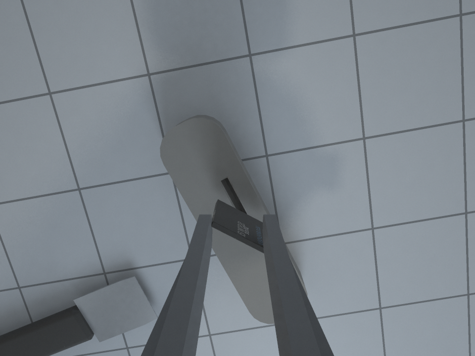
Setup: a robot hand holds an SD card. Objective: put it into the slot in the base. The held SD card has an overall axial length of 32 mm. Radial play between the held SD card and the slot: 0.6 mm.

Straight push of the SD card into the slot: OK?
Not yet. Swing the SD card's rear end 4 degrees to the far side, pivoting on its leading end. Roll it 34 degrees clockwise, as seen from its rear end. Move the SD card 2 mm left and 4 mm to the near side. Then push it straight in.

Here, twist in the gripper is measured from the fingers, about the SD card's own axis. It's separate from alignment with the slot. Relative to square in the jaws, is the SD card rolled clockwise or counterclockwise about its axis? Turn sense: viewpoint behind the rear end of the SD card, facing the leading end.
Clockwise

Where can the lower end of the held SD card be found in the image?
[240, 213]

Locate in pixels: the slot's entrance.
[237, 203]

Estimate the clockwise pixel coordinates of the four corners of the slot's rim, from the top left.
[220, 181], [227, 177], [253, 225], [246, 228]

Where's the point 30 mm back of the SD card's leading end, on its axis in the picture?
[241, 237]

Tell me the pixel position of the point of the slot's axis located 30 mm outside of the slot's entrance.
[237, 229]

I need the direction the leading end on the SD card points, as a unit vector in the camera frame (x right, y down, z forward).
[0.00, -0.19, 0.98]

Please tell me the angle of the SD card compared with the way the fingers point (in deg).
4 degrees

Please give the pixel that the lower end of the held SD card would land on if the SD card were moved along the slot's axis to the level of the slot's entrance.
[240, 211]

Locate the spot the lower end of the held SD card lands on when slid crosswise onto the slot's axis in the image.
[237, 206]
